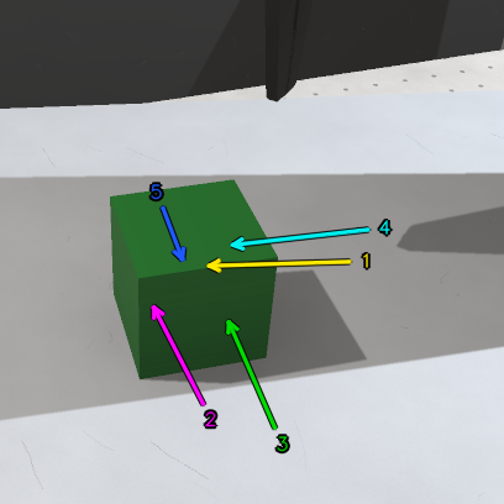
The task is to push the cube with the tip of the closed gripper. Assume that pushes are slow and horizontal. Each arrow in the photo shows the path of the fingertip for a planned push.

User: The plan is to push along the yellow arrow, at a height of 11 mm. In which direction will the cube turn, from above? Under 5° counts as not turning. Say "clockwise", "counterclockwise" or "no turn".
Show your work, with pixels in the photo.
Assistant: The push goes from [349, 261] to [209, 265].
In the photo, it goes mostly left.
The center of mass is at [188, 277]. Projected to the push's height, it's at [187, 303].
The push's line passes above the center of mass.
Pushing left, above the center of mass, turns it counterclockwise.
Answer: counterclockwise
